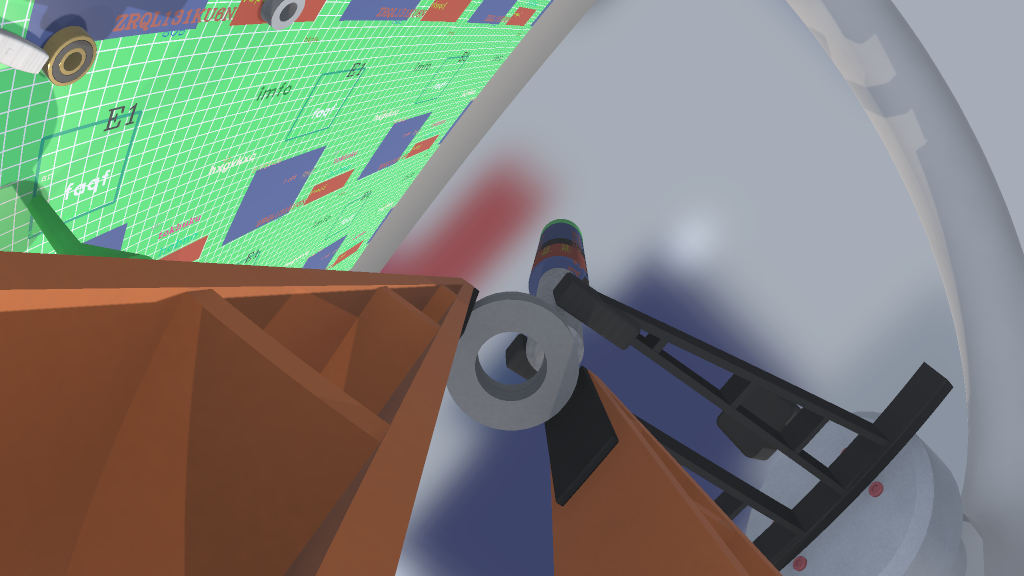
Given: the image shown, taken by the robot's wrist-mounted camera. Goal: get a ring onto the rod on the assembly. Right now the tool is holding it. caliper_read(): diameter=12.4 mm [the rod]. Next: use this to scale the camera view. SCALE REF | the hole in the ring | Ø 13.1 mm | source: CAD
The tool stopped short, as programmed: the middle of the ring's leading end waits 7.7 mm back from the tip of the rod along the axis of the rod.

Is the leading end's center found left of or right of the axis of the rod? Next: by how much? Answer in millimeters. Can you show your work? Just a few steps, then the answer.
Leading end at (511, 353), rod at (554, 353)
Gap along the axis ≈ 7.7 mm
Pushed straight on, it lands at (514, 340)
Its miss has a component of 41.6 px left
Scale that way ≈ 4.76 px/mm
Offset = 41.6 / 4.76 = 8.7 mm
Answer: Left, 8.7 mm
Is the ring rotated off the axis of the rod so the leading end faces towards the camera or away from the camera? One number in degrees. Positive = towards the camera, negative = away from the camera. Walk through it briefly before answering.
If it were straight, the ring would be seen about 21° from end-on
It's seen about 15° from end-on
Its rear end leans 21 - 15 = 6° towards the camera, so its leading end points away from the camera
Answer: -6
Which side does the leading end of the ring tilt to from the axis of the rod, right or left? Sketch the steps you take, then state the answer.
Leading end at (511, 353)
10 mm back along its center line: (511, 366)
If it were straight, that would be at (506, 372)
The difference has a component of 4.2 px right
At about 5.52 px/mm, that's 4.2 / 5.52 = 0.8 mm
Its rear end leans asin(0.8 / 10) = 5° that way, so its leading end points left
Answer: Left
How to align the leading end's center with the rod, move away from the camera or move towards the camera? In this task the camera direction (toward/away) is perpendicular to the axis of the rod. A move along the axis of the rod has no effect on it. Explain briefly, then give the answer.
Leading end at (511, 353), rod at (554, 353)
Gap along the axis ≈ 7.7 mm
Pushed straight on, it lands at (514, 340)
Its miss has a component of 6.7 px towards the camera
Scale that way ≈ 4.47 px/mm
Offset = 6.7 / 4.47 = 1.5 mm
Answer: Away
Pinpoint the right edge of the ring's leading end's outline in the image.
(572, 361)
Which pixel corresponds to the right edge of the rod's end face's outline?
(574, 356)
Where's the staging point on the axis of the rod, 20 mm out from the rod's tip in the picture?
(552, 392)
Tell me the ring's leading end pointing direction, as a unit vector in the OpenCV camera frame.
[0.00, -0.14, 0.99]
